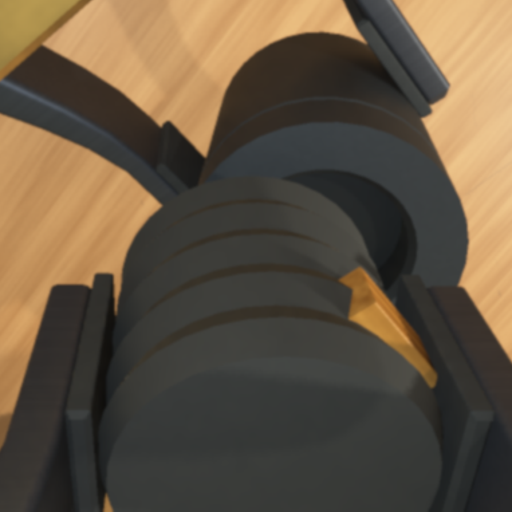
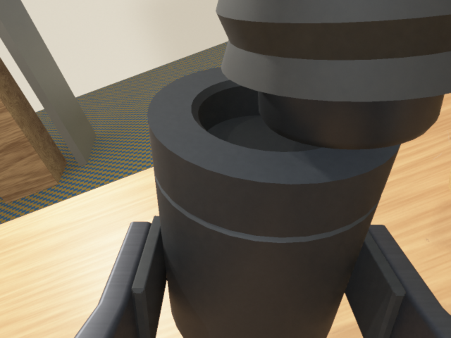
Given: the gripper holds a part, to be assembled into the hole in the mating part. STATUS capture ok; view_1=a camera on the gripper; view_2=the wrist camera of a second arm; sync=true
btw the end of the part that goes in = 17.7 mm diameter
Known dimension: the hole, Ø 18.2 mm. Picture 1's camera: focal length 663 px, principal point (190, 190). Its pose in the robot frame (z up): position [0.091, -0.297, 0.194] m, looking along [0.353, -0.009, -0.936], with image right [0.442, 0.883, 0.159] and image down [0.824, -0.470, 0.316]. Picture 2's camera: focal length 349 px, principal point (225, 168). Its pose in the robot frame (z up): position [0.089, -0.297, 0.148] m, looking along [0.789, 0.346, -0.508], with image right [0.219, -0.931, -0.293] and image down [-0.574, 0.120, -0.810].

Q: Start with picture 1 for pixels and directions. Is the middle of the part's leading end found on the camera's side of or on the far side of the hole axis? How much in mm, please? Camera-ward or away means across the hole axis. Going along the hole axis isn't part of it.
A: Camera's side, 0.6 mm

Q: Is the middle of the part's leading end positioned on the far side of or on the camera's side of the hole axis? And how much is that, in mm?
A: Camera's side, 0.6 mm

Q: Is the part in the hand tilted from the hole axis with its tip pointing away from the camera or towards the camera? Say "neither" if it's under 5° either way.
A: neither
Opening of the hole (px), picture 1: (322, 251)
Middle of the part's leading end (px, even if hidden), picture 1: (241, 256)
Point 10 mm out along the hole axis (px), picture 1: (326, 307)
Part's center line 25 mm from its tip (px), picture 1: (266, 440)
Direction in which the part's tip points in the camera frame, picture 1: [-0.01, -0.46, 0.89]
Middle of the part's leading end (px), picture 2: (342, 112)
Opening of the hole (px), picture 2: (271, 107)
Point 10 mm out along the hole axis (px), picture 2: (281, 21)
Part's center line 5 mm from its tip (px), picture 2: (346, 64)
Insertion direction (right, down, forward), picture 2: [-0.02, 0.81, 0.59]
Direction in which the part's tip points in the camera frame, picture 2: [0.09, 0.85, 0.51]
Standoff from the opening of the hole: 2.4 mm
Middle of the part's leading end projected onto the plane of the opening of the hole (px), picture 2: (337, 132)
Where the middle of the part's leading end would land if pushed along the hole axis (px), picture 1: (242, 244)
